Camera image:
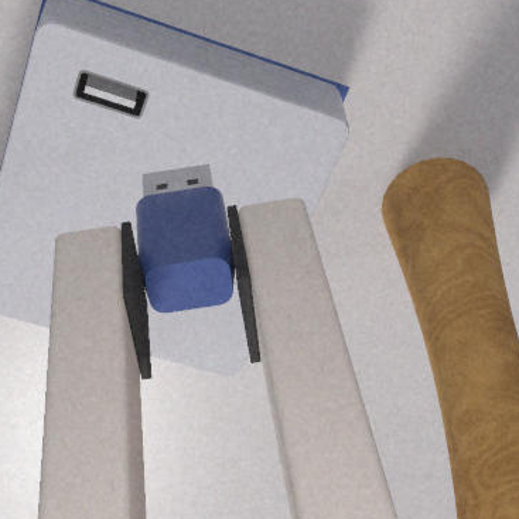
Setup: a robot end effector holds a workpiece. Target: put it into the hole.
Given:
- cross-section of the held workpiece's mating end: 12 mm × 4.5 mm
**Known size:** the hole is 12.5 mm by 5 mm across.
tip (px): x=177, y=179
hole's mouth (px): x=110, y=94
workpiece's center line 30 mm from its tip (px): x=188, y=274
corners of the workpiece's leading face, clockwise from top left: x=141, y=173, x=209, y=163, x=212, y=185, x=145, y=196
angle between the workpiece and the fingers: 0°
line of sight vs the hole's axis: 23°
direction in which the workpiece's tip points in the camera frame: [-0.08, -0.63, 0.77]
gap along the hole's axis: 19 mm
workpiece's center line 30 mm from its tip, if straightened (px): x=174, y=270
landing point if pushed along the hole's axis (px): x=179, y=132
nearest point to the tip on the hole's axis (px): x=103, y=139

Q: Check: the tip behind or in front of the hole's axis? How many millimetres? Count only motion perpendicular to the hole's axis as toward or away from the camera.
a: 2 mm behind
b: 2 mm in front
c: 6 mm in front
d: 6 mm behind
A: d

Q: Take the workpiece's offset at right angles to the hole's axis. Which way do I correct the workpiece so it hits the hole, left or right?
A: left

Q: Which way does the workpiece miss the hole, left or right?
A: right

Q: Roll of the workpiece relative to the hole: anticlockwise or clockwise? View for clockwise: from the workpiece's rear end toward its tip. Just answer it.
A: anticlockwise

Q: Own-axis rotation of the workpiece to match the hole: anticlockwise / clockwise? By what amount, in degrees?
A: clockwise, 27°

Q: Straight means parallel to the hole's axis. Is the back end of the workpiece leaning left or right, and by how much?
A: Right, 4°

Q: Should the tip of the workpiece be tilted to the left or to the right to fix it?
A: The tip should be tilted to the right.

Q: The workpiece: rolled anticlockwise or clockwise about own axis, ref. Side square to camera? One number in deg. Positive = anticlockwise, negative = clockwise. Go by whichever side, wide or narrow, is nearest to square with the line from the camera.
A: +3

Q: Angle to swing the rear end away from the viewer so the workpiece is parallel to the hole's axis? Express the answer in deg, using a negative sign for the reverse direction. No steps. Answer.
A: -1
